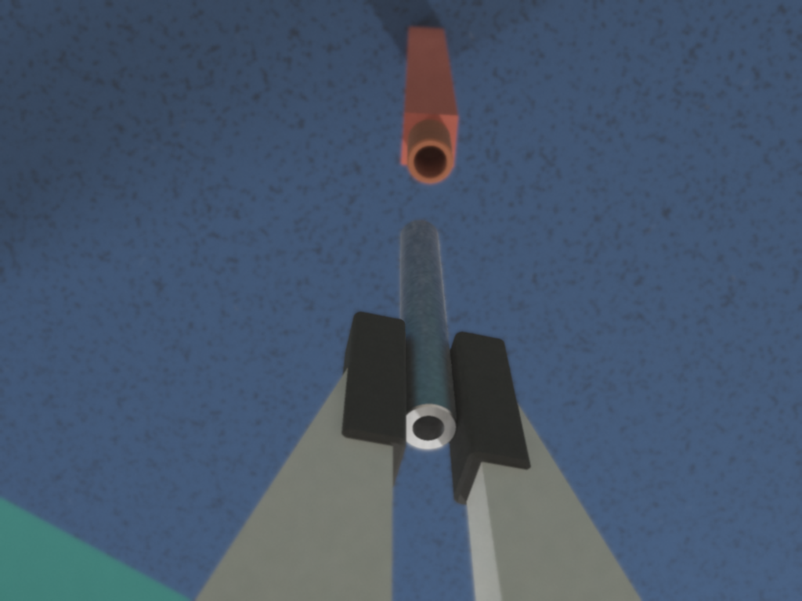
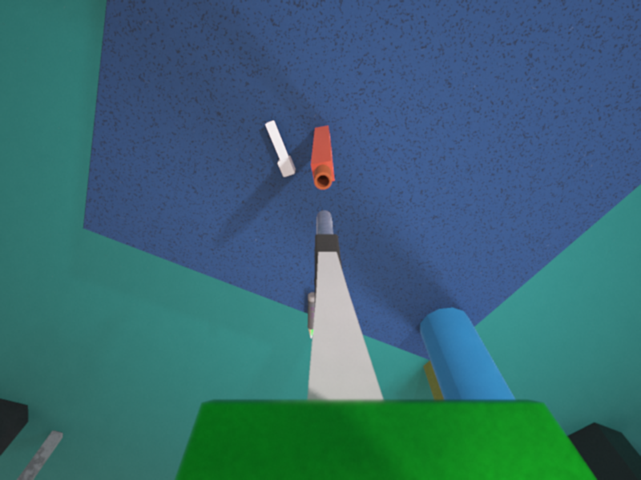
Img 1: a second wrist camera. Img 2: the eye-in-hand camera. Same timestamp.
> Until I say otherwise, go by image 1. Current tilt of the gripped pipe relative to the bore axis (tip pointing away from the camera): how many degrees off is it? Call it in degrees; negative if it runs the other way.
-1

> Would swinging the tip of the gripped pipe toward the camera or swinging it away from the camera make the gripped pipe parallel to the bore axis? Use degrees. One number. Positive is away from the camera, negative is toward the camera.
1

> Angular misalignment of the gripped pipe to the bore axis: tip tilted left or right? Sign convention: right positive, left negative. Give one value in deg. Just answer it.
-1

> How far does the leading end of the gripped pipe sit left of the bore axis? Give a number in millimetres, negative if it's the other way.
2.6

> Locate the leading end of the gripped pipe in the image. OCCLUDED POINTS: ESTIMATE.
(419, 237)

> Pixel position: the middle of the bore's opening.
(430, 161)

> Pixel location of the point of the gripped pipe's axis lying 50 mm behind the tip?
(427, 404)

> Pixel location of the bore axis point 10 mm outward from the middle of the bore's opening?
(430, 176)

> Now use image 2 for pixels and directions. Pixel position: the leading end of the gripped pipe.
(324, 217)

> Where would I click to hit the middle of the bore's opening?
(322, 181)

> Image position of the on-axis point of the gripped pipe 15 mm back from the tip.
(324, 231)

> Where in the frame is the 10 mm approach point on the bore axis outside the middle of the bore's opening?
(322, 187)

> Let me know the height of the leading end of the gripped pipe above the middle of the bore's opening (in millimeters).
42.9 mm

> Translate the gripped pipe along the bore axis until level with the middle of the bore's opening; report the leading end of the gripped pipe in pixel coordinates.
(323, 185)

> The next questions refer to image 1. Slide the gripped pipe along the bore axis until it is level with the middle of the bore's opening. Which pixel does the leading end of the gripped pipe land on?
(418, 161)

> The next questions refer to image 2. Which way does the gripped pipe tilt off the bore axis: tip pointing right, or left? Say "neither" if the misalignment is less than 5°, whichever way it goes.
neither

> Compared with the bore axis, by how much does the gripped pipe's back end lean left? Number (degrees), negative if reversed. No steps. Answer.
-1
